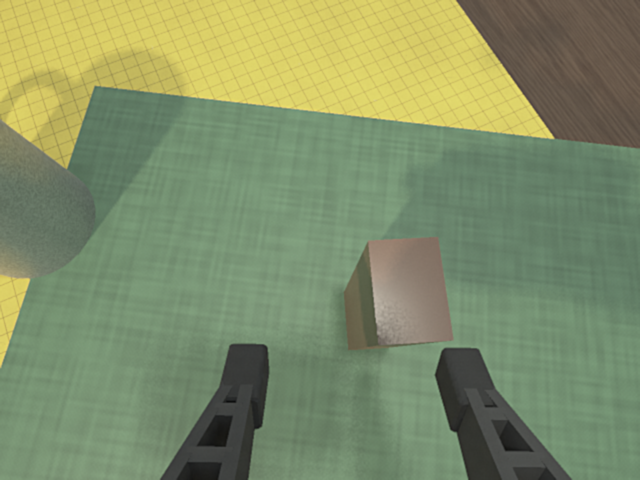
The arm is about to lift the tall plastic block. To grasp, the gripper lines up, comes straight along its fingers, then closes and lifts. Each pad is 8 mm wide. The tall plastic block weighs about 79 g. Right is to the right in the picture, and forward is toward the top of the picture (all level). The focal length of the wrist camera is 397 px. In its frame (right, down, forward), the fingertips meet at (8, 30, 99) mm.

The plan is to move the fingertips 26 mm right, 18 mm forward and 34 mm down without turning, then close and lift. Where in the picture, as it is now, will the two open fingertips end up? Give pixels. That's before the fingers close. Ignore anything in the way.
(358, 302) and (479, 304)

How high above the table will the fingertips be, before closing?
100 mm

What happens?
It's held firmly, and lifts cleanly.
